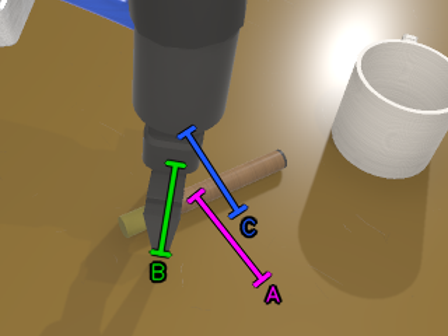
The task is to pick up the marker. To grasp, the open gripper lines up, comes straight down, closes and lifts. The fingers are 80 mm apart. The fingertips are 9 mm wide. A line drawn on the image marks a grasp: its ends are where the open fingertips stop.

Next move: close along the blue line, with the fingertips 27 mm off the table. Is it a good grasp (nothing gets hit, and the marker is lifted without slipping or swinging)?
No
